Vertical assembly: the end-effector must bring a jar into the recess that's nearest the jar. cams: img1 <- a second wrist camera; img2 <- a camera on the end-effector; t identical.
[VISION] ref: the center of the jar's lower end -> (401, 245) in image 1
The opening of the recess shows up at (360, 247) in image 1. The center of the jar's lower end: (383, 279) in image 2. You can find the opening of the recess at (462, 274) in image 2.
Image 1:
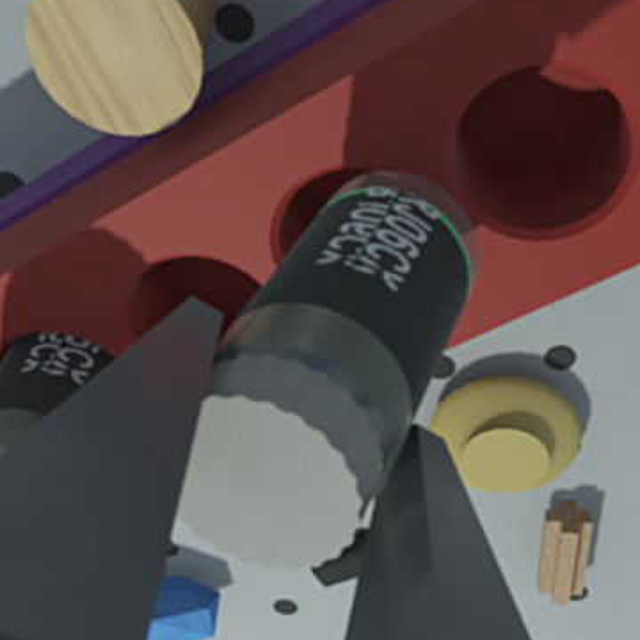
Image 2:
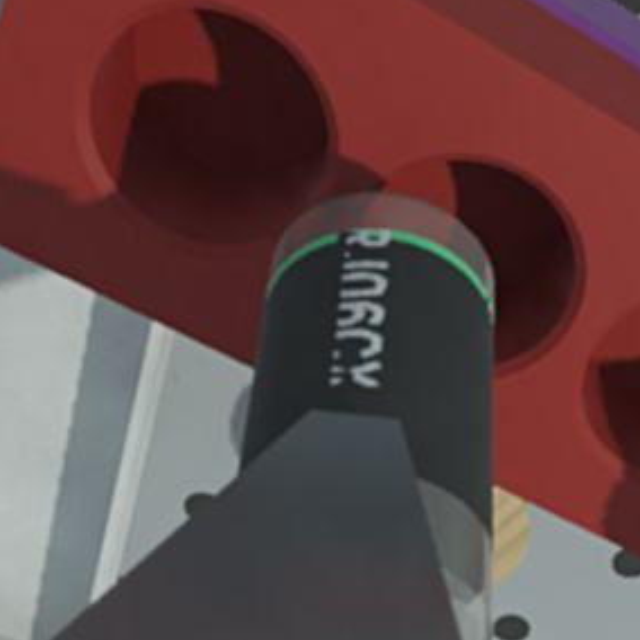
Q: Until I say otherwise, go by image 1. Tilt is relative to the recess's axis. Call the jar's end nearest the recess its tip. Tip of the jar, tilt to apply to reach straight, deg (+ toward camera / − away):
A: 3°
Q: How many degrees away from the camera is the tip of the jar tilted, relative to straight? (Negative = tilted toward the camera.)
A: 3°
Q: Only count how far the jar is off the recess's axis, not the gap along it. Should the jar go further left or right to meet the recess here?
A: left
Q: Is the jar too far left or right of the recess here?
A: right
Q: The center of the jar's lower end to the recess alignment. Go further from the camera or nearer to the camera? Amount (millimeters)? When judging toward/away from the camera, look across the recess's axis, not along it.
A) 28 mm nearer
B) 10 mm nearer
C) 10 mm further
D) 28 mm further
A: C
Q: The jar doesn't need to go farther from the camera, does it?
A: Yes, it does.
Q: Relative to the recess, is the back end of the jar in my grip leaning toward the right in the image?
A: No
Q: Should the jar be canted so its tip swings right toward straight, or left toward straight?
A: Left
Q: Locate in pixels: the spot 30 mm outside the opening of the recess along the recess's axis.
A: (347, 319)
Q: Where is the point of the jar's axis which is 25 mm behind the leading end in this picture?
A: (369, 298)
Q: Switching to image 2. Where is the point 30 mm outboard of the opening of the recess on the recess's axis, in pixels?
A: (453, 358)
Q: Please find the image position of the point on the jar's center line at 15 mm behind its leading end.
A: (378, 338)
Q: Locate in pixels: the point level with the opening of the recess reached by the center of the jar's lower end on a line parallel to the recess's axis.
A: (390, 246)
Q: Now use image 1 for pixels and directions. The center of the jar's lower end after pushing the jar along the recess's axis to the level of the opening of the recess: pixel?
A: (404, 217)
